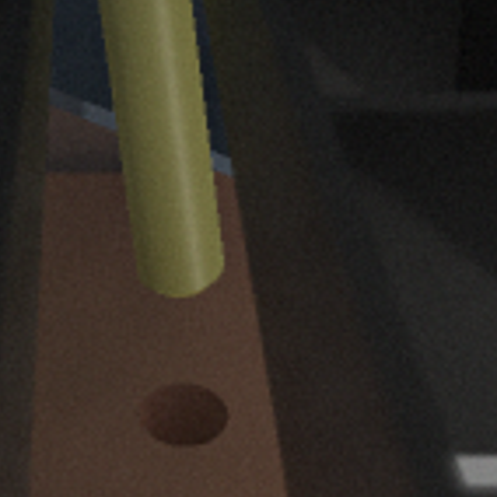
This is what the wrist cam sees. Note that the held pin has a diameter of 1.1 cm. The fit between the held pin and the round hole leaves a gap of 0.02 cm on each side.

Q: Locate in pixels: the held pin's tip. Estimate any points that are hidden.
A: (182,279)

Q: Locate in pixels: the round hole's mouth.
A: (183,413)

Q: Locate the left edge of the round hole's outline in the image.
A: (138,412)

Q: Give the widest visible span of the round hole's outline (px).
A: 90 px

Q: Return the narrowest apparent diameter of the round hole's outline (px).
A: 63 px

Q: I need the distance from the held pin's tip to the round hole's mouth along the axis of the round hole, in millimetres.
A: 17 mm

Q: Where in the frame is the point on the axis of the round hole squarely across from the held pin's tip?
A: (184,294)

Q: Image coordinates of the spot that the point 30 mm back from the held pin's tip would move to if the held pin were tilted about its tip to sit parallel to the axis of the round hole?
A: (184,63)

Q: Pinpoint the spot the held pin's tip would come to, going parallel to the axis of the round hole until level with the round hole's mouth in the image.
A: (181,396)

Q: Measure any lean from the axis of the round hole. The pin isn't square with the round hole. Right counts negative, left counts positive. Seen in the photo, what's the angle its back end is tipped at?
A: 7.1°

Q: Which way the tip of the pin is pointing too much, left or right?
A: It points too much to the right.

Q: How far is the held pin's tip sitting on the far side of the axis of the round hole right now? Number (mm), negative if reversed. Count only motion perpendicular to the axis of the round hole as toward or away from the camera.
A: 3

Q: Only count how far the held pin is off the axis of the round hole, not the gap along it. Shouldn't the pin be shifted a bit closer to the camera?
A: Yes

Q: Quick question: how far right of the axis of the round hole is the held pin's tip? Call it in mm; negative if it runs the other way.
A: 0
